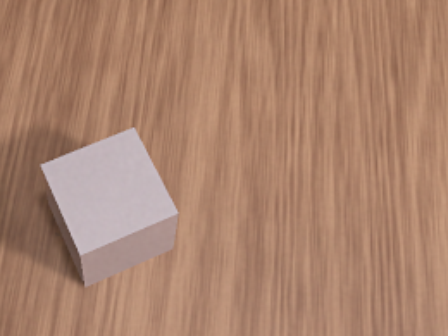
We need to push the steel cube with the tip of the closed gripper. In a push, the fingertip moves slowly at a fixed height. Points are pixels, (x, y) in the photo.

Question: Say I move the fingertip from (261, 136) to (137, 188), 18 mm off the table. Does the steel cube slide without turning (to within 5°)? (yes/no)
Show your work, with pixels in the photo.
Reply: In the photo, it goes mostly left.
The center of mass is at (109, 208). Projected to the push's height, it's at (108, 198).
The push's line passes through the center of mass.
Pushing left, through the center of mass, slides it with almost no turn.
Answer: yes
